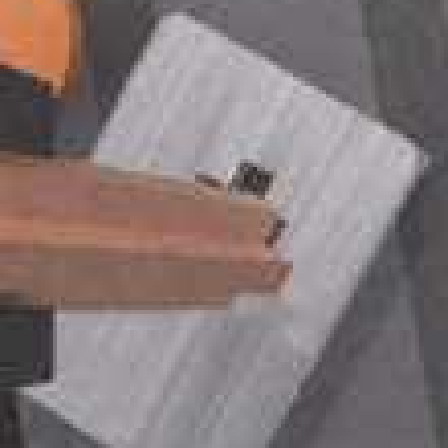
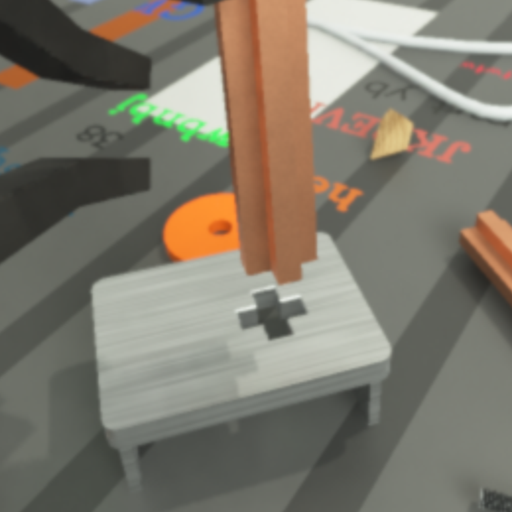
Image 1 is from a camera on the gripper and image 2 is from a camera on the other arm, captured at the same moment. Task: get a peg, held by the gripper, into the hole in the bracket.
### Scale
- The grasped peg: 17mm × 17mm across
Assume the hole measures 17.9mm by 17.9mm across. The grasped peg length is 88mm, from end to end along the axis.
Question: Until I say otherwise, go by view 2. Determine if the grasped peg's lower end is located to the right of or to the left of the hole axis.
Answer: Right
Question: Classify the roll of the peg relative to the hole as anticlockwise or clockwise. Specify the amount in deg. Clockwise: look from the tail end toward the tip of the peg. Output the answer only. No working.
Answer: 1° anticlockwise
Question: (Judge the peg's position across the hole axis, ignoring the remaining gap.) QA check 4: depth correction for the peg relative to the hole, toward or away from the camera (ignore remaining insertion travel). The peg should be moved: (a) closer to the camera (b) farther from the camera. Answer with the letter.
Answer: b
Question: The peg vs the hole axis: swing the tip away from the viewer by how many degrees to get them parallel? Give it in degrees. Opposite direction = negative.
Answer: 6
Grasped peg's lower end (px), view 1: (242, 251)
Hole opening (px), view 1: (232, 213)
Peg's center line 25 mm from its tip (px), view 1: (175, 246)
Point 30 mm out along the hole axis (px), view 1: (174, 213)
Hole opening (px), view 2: (271, 312)
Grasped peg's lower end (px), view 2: (279, 264)
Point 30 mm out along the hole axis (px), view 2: (265, 225)
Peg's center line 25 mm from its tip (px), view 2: (272, 170)
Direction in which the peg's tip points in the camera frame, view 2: [0.08, 0.89, 0.44]
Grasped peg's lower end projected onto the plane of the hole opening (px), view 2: (283, 344)
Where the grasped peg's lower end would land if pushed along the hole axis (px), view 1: (289, 247)
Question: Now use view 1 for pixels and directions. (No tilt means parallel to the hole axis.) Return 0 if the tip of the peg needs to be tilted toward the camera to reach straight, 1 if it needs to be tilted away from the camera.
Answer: 1
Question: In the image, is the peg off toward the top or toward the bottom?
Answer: Bottom
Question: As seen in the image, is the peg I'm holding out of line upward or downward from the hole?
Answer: downward
